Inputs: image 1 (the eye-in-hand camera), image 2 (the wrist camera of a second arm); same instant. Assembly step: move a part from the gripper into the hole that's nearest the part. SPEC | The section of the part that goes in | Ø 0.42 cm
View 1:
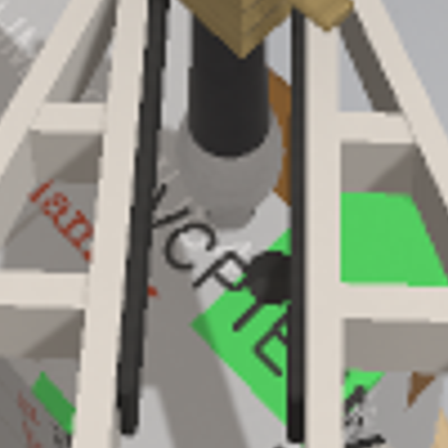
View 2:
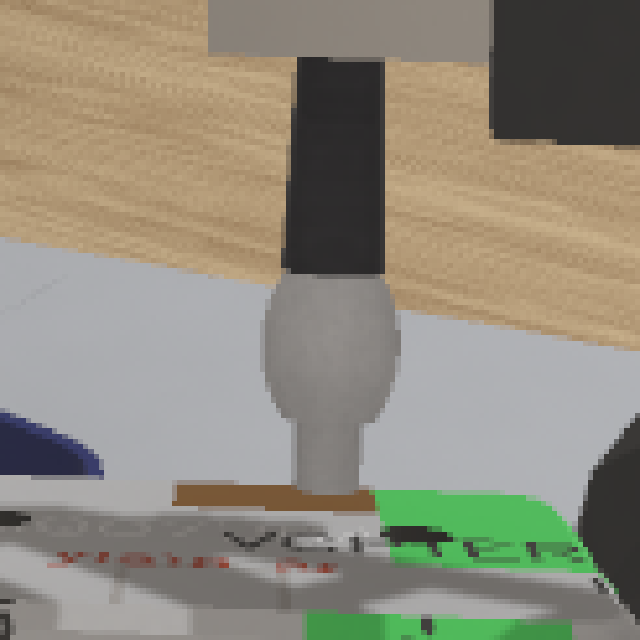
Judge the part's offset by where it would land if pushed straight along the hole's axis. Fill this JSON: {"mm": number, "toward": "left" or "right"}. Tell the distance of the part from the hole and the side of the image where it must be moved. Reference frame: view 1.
{"mm": 4, "toward": "right"}
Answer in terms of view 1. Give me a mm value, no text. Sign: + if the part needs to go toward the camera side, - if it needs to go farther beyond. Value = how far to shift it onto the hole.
5
